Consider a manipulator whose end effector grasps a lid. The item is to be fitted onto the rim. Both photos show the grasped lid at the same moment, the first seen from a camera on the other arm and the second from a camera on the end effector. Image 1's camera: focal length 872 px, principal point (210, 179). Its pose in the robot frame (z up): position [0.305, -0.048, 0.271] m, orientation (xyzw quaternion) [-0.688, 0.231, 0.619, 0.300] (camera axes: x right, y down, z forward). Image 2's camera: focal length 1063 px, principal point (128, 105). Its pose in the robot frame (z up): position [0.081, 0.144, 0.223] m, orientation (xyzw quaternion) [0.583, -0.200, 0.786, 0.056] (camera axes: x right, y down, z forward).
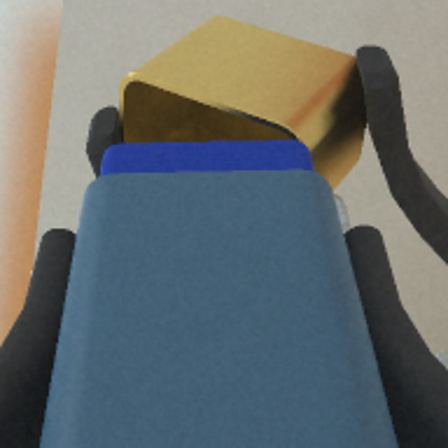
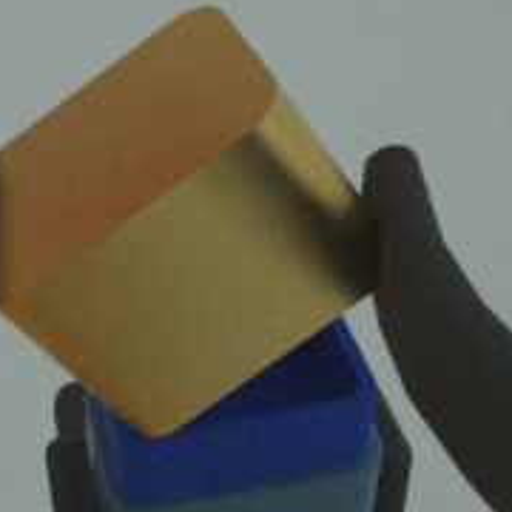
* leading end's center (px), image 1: (204, 161)
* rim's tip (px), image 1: (207, 198)
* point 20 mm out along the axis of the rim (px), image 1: (205, 140)
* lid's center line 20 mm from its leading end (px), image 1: (256, 114)
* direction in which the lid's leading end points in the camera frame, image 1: [-0.51, 0.49, -0.71]
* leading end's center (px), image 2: (236, 290)
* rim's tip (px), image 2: (231, 357)
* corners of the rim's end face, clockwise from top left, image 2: (90, 319), (324, 280), (385, 399), (121, 447)
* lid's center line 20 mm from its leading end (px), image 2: (153, 199)
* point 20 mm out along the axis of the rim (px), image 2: (236, 247)
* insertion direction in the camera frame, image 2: [0.02, 0.83, 0.56]
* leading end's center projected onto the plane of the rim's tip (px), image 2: (233, 359)
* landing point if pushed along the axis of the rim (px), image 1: (206, 200)
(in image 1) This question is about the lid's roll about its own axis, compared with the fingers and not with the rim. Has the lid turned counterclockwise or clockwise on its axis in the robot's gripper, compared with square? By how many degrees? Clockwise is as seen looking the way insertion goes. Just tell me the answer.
19.8 degrees counterclockwise
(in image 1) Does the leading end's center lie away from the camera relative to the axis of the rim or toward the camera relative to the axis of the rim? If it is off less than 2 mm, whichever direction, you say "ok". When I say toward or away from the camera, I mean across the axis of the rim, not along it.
ok
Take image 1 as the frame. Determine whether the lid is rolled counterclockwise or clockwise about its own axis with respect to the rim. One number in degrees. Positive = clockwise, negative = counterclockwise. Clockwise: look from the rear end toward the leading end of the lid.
-4.1
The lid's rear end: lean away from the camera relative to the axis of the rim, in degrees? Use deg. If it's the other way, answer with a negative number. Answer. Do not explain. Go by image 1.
-0.4
